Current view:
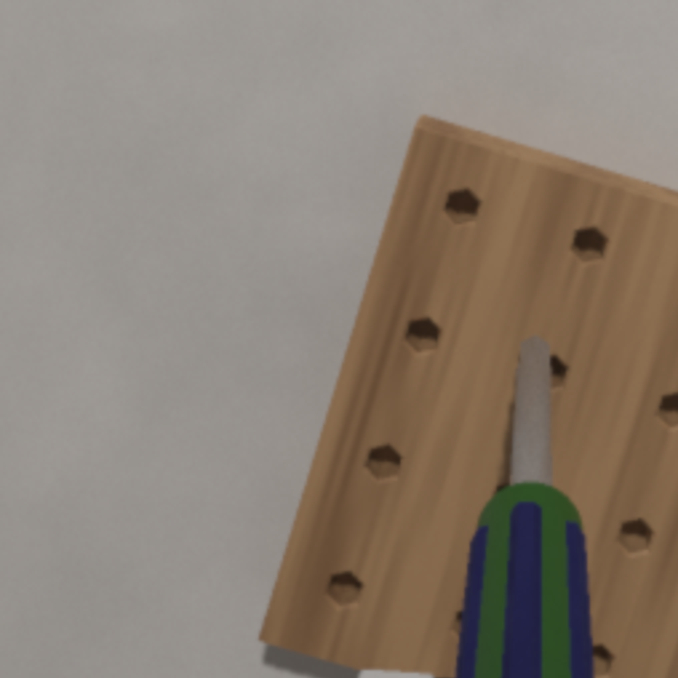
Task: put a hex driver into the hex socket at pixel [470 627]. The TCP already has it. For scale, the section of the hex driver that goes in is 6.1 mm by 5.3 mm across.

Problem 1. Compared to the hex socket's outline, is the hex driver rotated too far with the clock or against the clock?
against
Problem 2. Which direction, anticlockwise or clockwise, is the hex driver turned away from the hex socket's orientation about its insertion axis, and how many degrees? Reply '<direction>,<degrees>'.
anticlockwise,12
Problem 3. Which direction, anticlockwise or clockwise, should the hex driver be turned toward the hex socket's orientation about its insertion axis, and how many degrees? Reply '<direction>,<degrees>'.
clockwise,12
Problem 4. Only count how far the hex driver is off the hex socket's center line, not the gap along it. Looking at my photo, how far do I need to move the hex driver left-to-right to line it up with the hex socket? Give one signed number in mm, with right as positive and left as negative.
-8.6 mm
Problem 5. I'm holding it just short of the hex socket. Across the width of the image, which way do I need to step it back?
To the left.
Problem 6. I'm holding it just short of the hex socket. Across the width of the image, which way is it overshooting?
To the right.
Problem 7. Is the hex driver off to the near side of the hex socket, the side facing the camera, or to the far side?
near
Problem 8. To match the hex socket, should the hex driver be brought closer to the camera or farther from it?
Farther
